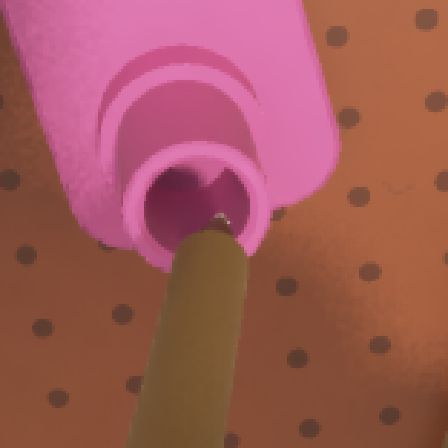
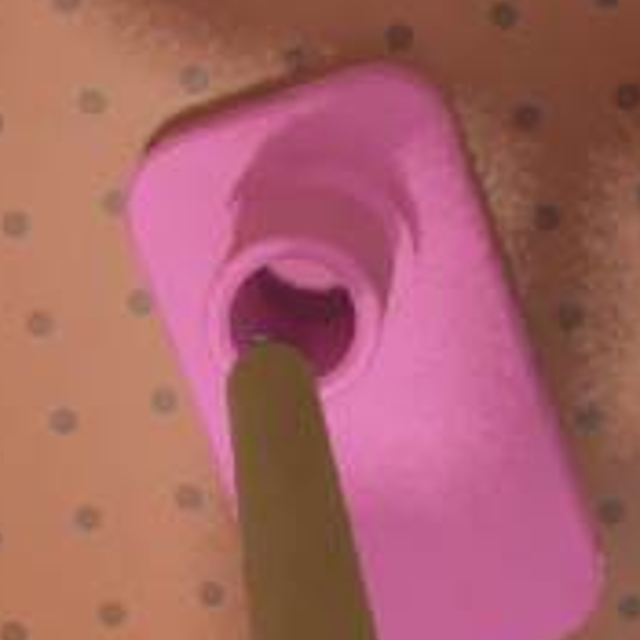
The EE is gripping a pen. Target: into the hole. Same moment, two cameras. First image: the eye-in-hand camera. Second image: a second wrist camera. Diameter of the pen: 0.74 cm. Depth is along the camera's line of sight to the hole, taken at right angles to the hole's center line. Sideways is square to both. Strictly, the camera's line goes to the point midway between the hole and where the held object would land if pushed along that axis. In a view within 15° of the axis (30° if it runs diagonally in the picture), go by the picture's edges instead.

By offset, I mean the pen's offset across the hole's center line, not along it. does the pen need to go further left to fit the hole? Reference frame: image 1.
yes
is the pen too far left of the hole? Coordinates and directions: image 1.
no
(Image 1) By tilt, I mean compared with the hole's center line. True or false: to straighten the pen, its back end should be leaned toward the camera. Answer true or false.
false
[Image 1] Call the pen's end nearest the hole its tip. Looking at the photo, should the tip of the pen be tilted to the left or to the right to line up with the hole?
To the left.
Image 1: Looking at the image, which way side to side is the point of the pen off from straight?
Right
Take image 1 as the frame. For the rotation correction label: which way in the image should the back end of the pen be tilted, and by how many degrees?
Right, 9.1°
